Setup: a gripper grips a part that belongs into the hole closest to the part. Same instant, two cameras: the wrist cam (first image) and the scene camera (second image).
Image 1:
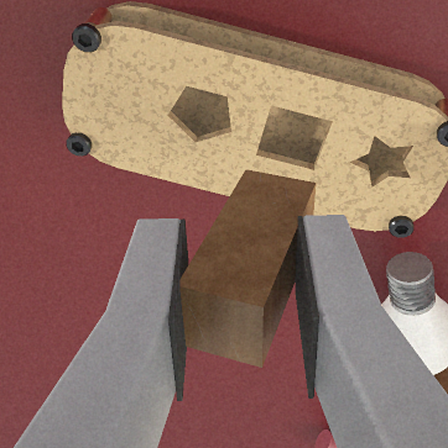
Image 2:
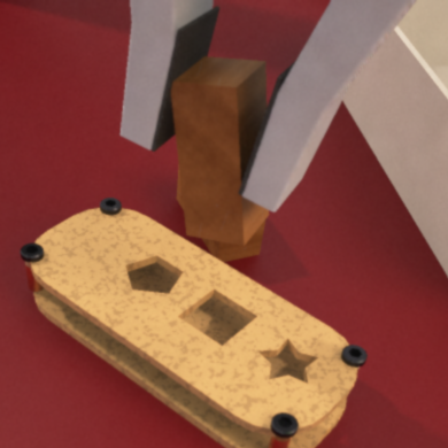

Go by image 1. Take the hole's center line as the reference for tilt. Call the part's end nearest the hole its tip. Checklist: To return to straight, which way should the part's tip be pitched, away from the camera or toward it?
The tip should be pitched 2° toward the camera.
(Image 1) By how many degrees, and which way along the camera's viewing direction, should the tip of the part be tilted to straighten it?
2° toward the camera
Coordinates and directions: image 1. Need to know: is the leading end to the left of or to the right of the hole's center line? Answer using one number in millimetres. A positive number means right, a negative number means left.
-1.5
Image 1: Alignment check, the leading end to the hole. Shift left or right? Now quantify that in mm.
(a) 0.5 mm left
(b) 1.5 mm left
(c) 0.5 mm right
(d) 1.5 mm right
d
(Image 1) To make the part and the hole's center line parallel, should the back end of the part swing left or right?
Right
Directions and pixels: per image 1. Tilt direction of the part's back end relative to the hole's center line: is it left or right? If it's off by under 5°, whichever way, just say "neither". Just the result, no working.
Left
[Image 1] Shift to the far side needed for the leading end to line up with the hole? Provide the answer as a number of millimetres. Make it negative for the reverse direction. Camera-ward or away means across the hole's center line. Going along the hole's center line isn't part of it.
2.0
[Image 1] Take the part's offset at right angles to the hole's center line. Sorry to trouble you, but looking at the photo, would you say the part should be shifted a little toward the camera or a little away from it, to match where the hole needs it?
away
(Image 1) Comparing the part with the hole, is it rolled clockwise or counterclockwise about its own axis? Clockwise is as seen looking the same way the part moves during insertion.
Counterclockwise
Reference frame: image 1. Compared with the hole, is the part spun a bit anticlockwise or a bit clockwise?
anticlockwise
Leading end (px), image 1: (279, 204)
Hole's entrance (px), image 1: (293, 138)
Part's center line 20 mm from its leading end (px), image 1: (251, 263)
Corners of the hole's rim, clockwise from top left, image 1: (271, 105), (332, 121), (314, 170), (256, 155)
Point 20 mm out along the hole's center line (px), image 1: (288, 186)
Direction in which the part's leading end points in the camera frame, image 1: [0.33, -0.56, 0.76]
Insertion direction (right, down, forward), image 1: [0.13, -0.62, 0.78]
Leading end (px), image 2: (228, 224)
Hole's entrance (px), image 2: (217, 316)
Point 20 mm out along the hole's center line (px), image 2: (225, 261)
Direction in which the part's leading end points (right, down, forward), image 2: [0.09, 0.73, 0.68]
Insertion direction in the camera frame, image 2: [-0.08, 0.63, 0.77]
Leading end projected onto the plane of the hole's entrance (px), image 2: (216, 310)
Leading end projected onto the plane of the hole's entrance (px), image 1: (288, 131)
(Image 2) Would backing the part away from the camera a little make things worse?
Yes
